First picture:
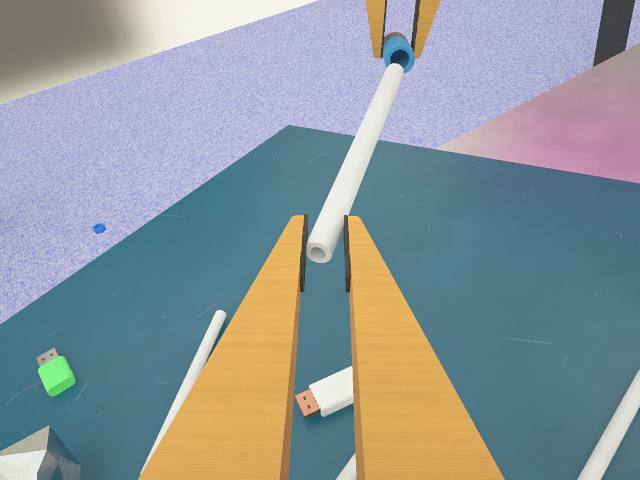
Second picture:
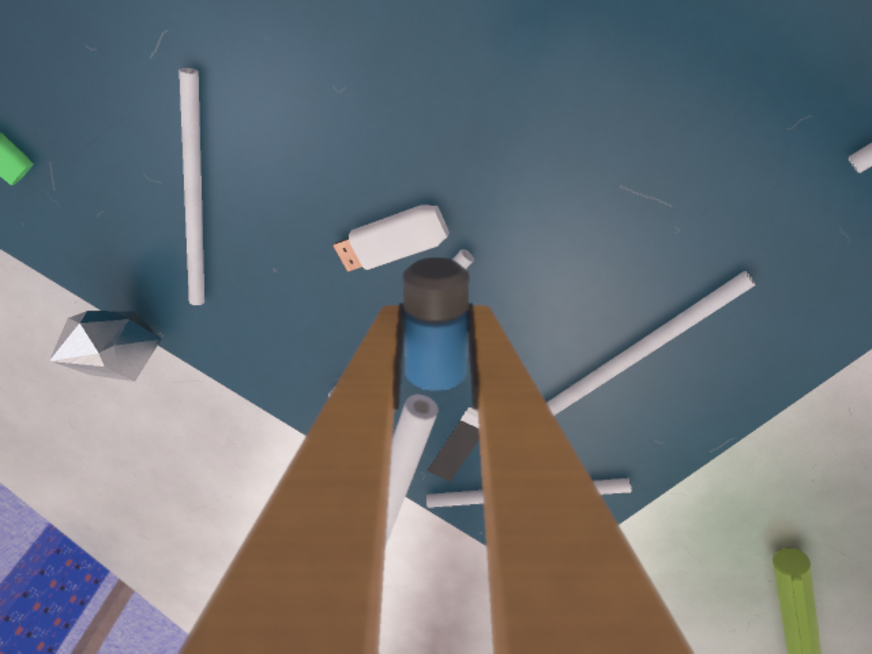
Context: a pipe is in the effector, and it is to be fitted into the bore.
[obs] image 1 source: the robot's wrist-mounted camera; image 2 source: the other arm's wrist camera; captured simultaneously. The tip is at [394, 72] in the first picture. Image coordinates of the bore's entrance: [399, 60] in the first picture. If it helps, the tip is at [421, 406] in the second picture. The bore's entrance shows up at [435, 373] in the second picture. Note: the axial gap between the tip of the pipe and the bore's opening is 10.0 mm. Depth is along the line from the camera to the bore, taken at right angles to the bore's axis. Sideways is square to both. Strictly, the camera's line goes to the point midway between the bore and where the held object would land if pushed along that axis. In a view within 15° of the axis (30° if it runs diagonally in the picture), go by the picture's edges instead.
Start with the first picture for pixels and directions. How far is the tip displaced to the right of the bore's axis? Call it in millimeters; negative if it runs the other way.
-3.7
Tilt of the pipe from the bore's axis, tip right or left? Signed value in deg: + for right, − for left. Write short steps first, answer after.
Tip at [394, 72]
50 mm back along its center line: [368, 133]
If it were straight, that would be at [410, 117]
The difference has a component of 45.2 px left
At about 3.09 px/mm, that's 45.2 / 3.09 = 14.6 mm
Its rear end leans asin(14.6 / 50) = 17° that way, so its tip points right
So: 17
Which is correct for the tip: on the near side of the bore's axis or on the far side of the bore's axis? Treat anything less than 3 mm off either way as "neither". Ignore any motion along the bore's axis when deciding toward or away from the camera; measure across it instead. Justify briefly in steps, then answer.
The first picture: tip at [394, 72], bore at [399, 60]
The second picture: tip at [421, 406], bore at [435, 373]
Let g be the gap along the axis, d the offset away from the first picture's camera, and s the offset to the right in the first picture
s ≈ -3.7 mm
In the first picture it looks 3.4 mm out along the axis: 0.29 g + 0.96 d + 0.03 s = 3.4
In the second picture it looks 7.1 mm out along the axis: 0.83 g - 0.51 d + 0.25 s = 7.1
Solving: g = 10.1 mm, d = 0.6 mm
So: neither
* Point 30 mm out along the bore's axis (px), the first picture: [409, 82]
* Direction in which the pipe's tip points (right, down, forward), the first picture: [0.28, -0.65, 0.71]
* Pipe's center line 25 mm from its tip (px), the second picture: [395, 479]
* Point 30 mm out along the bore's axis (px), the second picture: [435, 483]
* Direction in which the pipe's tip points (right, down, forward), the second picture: [0.26, -0.76, -0.60]
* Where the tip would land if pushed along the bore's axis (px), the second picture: [421, 367]
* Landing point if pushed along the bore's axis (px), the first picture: [392, 65]
